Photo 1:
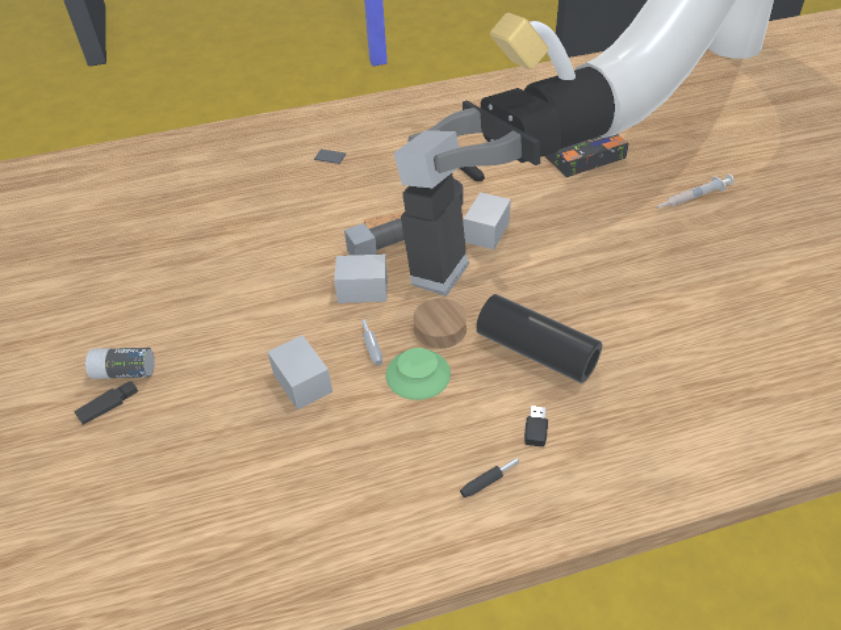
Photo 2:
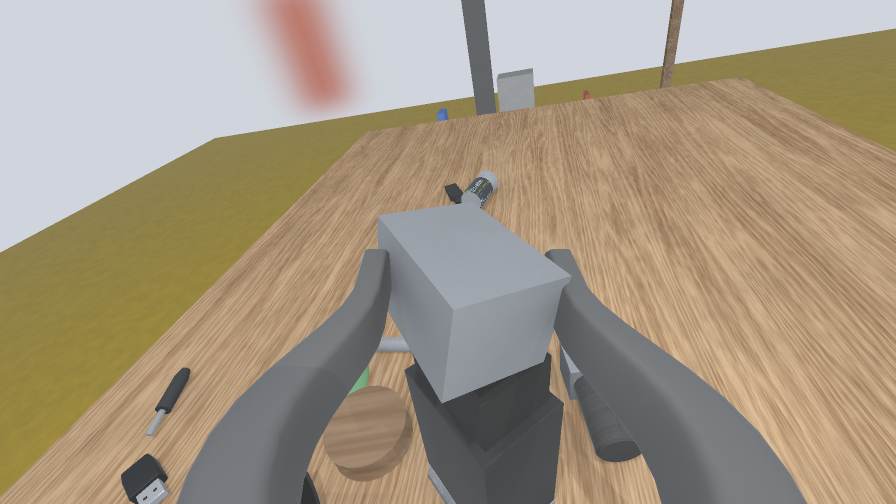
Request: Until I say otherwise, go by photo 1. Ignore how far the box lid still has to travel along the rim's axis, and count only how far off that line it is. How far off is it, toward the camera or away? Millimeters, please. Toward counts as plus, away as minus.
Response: +4 mm
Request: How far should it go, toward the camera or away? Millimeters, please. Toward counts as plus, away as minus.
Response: -4 mm
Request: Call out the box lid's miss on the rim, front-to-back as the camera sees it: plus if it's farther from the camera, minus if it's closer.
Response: -4 mm
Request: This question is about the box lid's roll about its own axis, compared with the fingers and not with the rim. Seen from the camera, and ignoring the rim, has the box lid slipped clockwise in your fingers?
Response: No
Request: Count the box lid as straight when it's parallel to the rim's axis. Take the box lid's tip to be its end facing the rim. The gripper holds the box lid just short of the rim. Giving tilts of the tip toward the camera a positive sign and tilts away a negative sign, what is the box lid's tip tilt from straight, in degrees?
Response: +10°
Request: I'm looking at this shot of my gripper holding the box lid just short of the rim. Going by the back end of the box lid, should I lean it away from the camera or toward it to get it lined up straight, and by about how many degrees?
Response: Toward the camera, 10°
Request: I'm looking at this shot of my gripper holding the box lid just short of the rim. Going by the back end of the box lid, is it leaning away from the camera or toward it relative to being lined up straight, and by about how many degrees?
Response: Away from the camera, 10°
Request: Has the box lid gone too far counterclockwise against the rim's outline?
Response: No
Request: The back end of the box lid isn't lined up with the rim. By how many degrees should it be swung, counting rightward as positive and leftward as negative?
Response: +6°
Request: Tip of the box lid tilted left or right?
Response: Right
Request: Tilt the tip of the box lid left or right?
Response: Left
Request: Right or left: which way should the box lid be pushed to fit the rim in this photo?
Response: It should be pushed to the left.
